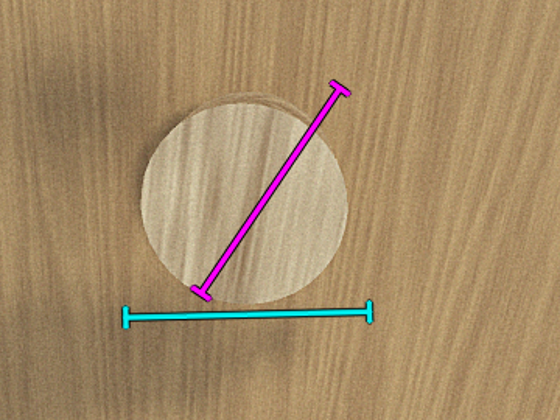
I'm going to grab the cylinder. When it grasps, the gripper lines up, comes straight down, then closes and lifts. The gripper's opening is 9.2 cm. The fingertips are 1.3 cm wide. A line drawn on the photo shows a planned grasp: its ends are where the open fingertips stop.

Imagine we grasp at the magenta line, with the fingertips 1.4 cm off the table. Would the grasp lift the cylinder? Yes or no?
Yes
